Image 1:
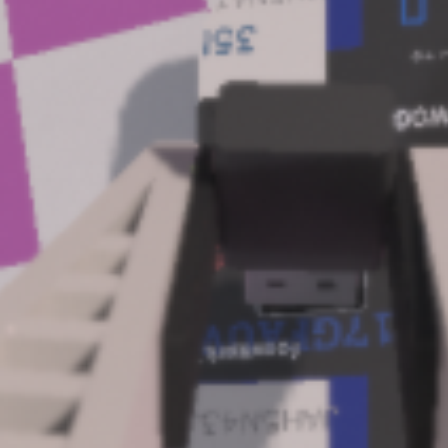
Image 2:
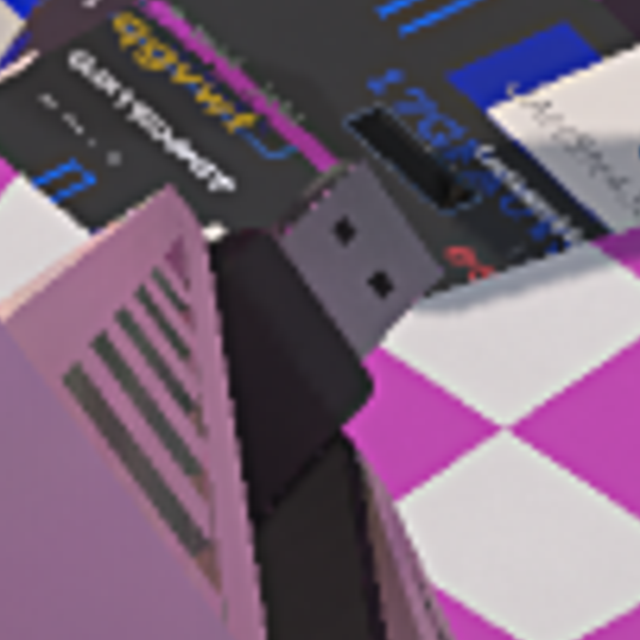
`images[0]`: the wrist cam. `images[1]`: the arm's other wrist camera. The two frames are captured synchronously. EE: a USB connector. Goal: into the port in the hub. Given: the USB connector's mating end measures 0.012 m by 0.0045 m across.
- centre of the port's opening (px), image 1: x=311, y=291
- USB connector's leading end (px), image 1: x=301, y=287
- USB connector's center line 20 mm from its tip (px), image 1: x=303, y=206
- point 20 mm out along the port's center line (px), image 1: x=263, y=241
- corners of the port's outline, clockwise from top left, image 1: x=260, y=275, x=364, y=268, x=364, y=307, x=259, y=314
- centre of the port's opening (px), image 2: x=412, y=160
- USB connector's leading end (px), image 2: x=388, y=218
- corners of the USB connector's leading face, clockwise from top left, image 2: x=331, y=164, x=363, y=154, x=445, y=273, x=412, y=280
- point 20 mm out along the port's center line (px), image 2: x=329, y=349
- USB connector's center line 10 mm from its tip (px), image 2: x=313, y=295
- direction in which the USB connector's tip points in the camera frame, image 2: [0.59, -0.50, 0.64]
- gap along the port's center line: 7.8 mm
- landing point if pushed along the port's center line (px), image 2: x=419, y=148
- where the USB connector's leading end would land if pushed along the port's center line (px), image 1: x=318, y=305
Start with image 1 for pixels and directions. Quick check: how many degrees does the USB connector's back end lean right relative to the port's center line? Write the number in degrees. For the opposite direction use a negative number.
15
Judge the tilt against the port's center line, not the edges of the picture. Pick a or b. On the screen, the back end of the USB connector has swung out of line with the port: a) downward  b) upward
b
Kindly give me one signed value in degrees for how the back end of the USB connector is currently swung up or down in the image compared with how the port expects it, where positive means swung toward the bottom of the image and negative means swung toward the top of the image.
-8°
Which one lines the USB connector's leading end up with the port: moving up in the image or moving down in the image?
up
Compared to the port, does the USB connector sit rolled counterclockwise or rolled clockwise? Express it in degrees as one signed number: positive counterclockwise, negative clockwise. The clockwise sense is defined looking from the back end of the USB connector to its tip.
0
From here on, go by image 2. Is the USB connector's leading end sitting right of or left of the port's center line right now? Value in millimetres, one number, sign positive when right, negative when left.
0.1
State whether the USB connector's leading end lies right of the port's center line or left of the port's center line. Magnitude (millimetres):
0.1 mm right
